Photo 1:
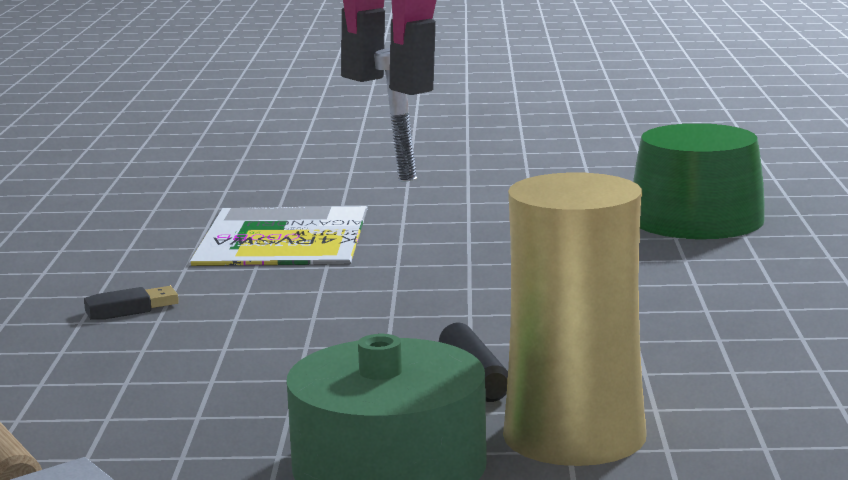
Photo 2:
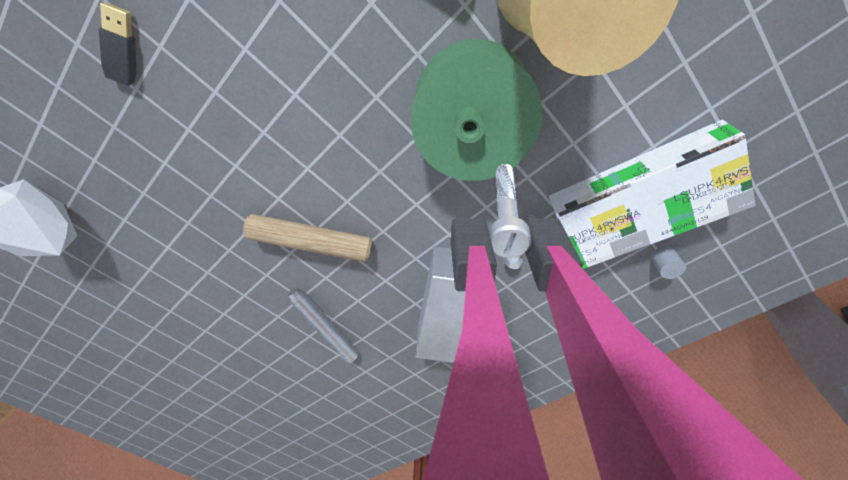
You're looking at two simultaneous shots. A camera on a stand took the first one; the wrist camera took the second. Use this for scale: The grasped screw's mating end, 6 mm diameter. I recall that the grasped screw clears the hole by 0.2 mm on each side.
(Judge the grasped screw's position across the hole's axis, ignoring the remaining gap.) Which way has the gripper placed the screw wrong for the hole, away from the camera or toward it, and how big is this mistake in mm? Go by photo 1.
Toward the camera, 2.9 mm.

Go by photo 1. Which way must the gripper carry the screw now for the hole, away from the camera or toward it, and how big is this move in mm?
Away from the camera, 2.9 mm.

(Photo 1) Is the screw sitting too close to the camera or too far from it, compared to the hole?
Too close

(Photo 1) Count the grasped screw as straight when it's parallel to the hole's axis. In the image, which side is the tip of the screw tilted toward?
Right

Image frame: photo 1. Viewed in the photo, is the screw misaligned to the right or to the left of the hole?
Right

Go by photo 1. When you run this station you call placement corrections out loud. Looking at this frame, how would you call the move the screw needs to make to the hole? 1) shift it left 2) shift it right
1

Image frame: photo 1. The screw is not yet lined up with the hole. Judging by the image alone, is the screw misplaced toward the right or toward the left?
Toward the right
